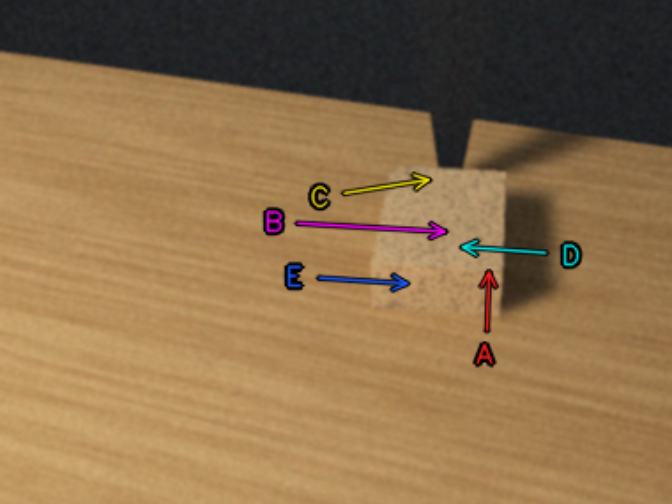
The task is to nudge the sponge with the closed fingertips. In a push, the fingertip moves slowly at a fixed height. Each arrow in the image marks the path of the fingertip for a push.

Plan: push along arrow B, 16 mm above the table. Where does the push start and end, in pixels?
From (297, 223) to (444, 231)

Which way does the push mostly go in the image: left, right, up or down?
right

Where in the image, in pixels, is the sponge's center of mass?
(442, 236)

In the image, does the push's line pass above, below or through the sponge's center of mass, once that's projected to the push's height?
Through it

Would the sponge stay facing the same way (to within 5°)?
Yes
